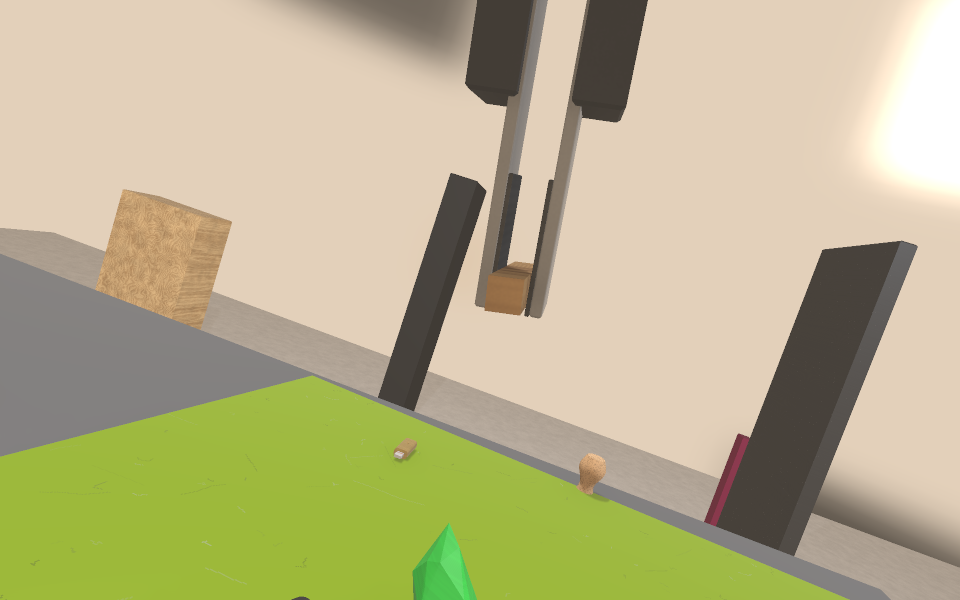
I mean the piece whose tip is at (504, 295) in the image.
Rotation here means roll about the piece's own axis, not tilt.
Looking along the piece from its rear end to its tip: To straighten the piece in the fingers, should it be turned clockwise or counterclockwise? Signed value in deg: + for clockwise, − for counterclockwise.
-3
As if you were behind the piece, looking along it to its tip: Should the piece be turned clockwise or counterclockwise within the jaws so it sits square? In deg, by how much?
counterclockwise, 3 deg
